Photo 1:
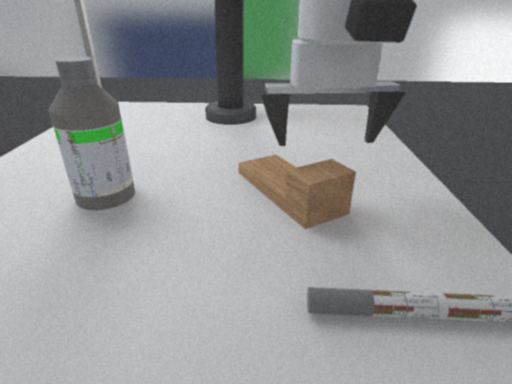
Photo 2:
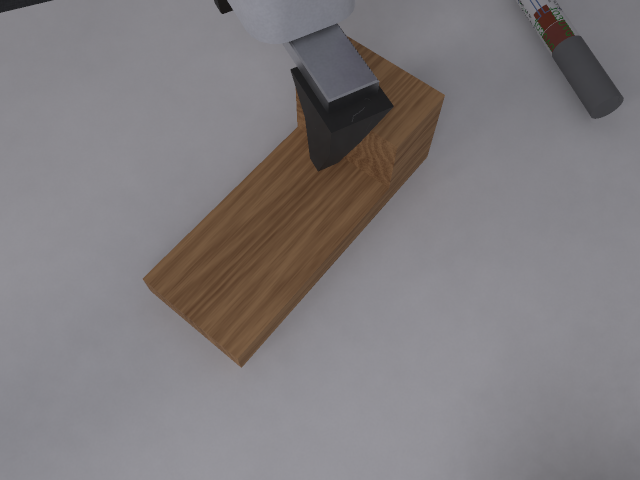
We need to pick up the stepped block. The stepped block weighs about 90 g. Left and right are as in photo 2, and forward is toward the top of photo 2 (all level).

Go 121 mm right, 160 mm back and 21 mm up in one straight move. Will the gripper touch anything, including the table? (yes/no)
no
